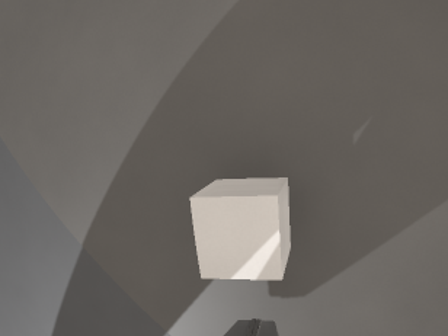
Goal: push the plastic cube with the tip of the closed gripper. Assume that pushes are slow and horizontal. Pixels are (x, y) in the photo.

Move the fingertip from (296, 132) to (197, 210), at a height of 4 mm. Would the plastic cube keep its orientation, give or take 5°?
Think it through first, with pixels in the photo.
In the photo, it goes mostly left.
The center of mass is at (245, 225). Projected to the push's height, it's at (251, 217).
The push's line passes above the center of mass.
Pushing left, above the center of mass, turns it counterclockwise.
Answer: No
